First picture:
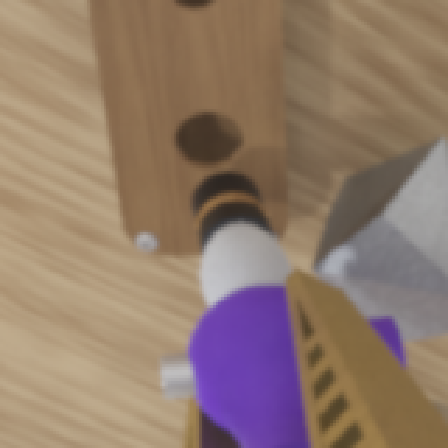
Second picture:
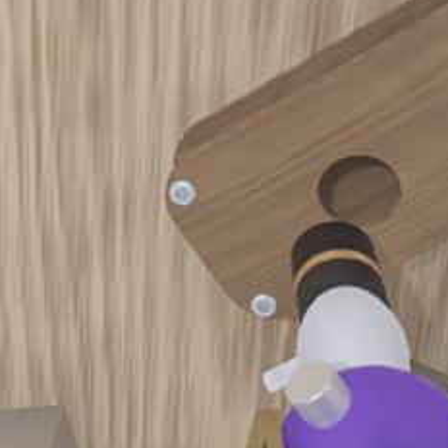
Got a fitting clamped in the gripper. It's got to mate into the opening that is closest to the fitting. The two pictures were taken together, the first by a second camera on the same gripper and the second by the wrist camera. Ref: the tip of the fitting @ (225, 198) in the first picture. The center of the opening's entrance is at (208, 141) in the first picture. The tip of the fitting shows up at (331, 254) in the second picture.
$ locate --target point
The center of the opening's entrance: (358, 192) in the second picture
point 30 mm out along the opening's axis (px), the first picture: (208, 223)
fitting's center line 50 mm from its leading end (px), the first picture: (268, 360)
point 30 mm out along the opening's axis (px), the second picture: (365, 275)
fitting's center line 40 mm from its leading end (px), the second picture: (363, 408)
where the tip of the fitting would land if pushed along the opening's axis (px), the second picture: (331, 223)
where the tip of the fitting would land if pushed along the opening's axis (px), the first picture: (224, 168)
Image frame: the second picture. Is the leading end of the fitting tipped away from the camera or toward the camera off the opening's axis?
toward
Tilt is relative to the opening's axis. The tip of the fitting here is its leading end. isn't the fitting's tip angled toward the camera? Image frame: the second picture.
yes
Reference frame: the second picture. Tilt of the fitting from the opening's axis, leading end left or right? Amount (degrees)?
left, 6°
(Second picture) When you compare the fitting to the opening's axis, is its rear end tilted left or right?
right
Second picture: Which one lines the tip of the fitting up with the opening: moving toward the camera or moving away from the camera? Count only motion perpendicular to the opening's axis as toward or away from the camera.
toward
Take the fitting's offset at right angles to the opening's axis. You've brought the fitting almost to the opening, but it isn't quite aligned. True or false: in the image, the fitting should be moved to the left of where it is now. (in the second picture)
False
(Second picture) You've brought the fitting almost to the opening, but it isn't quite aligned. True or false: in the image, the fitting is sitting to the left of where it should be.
True
